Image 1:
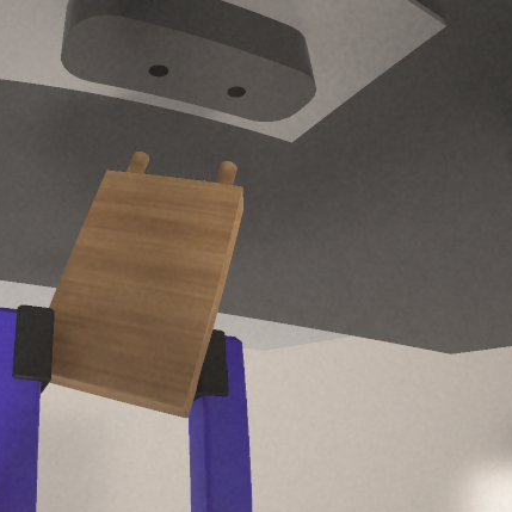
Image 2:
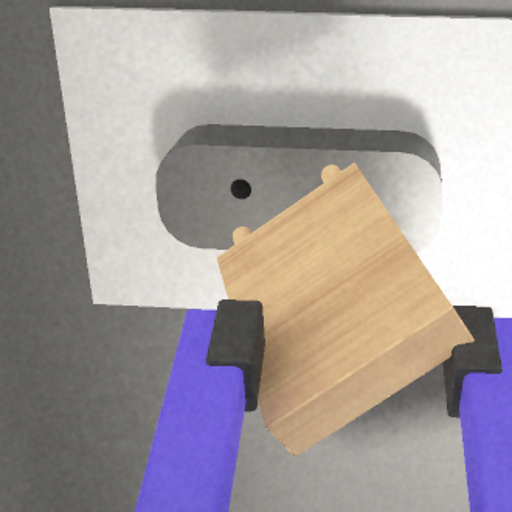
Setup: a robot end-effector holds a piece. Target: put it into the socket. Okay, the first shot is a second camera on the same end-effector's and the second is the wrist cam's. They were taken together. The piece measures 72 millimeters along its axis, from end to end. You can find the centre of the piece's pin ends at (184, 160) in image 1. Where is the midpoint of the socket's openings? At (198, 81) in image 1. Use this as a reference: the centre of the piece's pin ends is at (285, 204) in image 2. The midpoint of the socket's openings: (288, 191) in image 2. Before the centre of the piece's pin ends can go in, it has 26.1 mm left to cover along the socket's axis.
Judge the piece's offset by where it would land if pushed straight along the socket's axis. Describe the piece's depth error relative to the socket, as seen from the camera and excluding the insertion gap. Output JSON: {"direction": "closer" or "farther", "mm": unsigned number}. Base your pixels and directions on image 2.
{"direction": "closer", "mm": 7}
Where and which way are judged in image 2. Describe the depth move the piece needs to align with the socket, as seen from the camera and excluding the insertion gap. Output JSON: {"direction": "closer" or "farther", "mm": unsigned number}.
{"direction": "farther", "mm": 7}
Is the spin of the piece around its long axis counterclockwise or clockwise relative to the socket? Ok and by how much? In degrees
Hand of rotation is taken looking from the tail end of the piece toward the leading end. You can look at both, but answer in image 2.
counterclockwise, 32°
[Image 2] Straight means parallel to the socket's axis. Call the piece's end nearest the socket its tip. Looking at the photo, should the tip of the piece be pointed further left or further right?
It should be pointed further right.
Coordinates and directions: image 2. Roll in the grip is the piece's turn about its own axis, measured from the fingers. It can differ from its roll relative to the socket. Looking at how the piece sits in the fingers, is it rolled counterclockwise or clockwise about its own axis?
counterclockwise
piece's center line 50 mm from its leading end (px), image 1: (134, 308)
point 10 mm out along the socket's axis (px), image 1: (200, 106)
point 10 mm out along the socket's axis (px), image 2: (283, 204)
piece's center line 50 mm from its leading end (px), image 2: (338, 315)
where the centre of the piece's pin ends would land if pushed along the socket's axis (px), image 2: (297, 168)
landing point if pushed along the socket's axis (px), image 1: (181, 90)
